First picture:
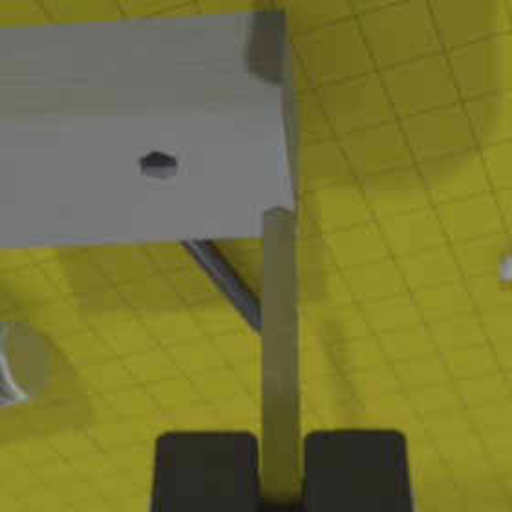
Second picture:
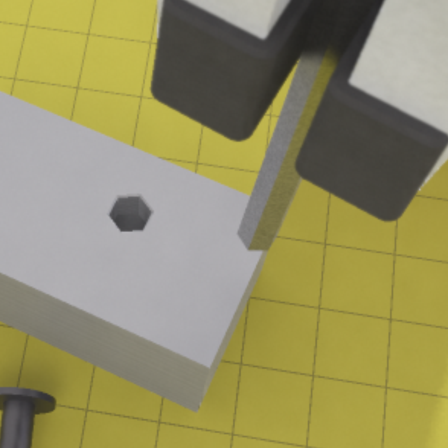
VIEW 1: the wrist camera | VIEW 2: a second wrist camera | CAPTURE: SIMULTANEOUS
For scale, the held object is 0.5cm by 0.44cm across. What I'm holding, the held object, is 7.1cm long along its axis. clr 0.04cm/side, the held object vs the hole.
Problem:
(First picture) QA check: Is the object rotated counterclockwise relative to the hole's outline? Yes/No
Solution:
No
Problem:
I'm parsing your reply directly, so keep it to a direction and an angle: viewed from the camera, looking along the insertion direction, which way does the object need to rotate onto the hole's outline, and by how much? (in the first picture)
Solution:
counterclockwise 5°
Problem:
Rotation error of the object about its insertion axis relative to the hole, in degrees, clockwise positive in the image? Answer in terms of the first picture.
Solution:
+5
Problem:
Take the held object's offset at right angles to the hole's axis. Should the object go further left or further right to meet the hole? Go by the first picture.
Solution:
left
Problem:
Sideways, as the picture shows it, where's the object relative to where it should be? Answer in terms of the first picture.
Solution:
Too far right
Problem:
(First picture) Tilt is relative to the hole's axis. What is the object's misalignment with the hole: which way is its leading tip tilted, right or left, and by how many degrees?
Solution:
Left, 2 degrees
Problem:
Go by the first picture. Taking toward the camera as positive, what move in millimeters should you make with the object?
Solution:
-3 mm
